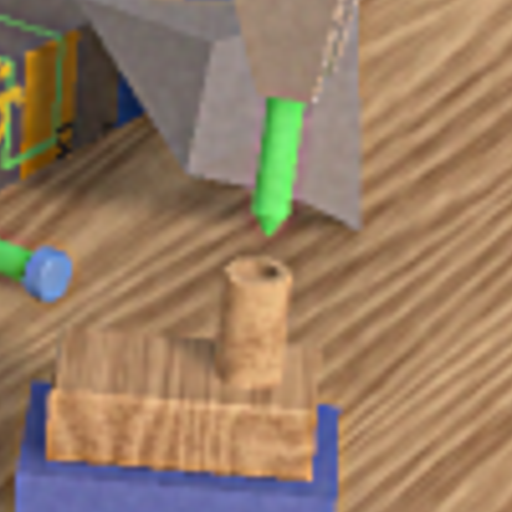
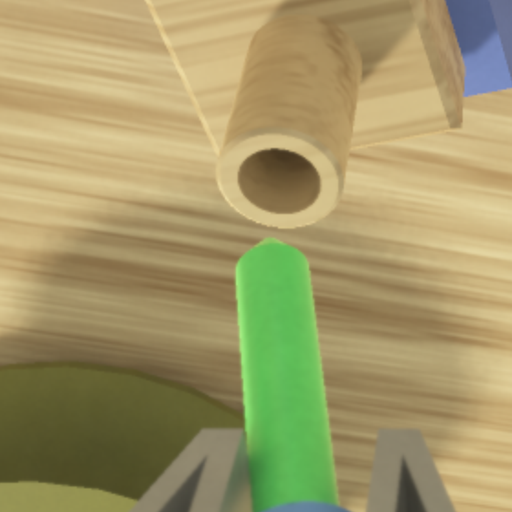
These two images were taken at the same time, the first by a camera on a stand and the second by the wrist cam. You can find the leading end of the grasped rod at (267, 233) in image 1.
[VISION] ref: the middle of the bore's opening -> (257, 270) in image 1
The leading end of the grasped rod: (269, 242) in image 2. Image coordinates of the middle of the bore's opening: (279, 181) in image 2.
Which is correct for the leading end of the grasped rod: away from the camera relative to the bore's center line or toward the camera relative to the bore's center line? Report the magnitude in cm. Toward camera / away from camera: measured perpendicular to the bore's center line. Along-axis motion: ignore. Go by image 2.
Away, 0.10 cm

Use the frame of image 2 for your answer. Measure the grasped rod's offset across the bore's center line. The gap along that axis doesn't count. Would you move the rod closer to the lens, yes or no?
Yes

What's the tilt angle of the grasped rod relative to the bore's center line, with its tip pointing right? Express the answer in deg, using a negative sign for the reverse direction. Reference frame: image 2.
-11

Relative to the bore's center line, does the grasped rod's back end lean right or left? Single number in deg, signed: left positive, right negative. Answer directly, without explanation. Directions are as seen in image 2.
-11
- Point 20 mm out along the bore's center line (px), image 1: (267, 146)
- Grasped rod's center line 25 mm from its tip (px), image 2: (294, 496)
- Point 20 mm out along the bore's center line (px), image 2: (240, 361)
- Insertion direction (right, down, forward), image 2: [0.00, -0.65, 0.76]
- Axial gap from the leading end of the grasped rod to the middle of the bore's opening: 0.63 cm
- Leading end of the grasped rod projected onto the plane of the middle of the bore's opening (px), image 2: (280, 192)
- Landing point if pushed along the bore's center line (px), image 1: (263, 271)

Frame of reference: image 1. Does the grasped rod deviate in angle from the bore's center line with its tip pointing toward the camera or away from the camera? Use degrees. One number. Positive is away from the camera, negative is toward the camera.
-11

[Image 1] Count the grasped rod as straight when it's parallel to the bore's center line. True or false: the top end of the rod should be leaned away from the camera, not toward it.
False
